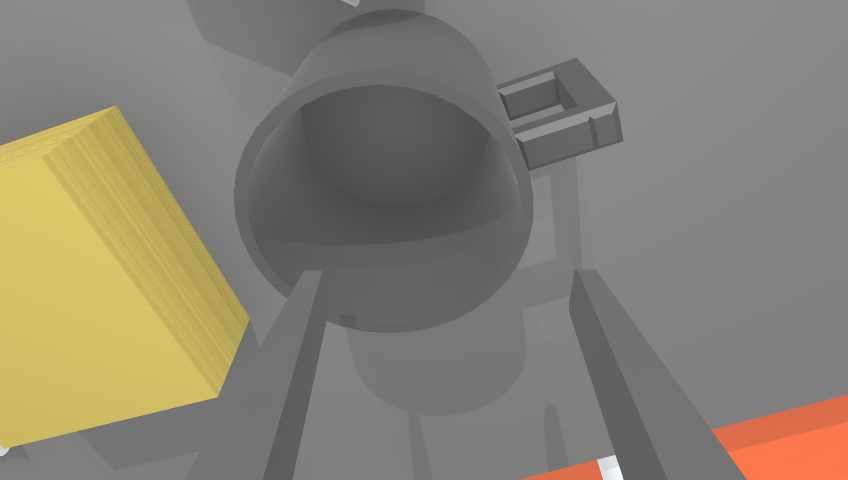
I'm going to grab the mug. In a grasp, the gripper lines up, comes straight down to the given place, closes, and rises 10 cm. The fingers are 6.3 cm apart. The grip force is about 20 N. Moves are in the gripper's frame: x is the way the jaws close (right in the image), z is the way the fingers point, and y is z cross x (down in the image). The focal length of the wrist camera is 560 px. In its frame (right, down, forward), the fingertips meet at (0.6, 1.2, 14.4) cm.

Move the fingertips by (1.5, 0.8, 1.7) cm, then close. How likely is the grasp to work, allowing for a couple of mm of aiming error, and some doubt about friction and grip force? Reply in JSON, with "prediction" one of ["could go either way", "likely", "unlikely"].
{"prediction": "could go either way"}

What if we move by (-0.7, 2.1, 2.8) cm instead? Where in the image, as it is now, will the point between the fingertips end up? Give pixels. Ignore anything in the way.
(422, 288)

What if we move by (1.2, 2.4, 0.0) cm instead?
(491, 357)

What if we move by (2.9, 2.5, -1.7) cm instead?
(564, 408)

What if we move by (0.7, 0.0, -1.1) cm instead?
(481, 315)

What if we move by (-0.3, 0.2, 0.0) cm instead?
(436, 293)

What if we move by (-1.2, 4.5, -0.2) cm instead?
(406, 416)

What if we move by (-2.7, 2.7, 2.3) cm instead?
(359, 312)

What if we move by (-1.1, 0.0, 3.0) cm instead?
(409, 229)
